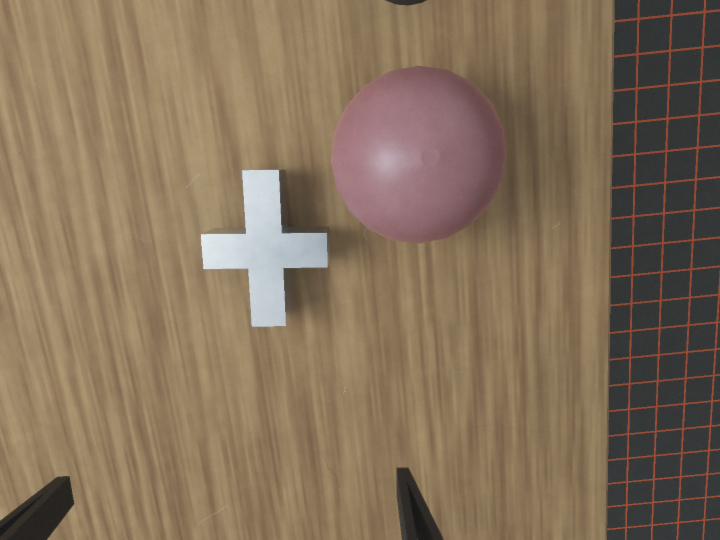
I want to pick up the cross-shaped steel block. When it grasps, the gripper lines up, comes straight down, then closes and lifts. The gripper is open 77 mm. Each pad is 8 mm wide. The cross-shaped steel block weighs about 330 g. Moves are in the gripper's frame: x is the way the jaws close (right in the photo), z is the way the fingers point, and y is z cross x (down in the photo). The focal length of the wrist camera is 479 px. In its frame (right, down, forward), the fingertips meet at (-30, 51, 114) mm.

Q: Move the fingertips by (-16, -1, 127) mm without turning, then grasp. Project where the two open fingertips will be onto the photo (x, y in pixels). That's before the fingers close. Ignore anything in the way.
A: (187, 318) and (342, 315)

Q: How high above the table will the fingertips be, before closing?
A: 16 mm

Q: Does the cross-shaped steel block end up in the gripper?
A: Yes
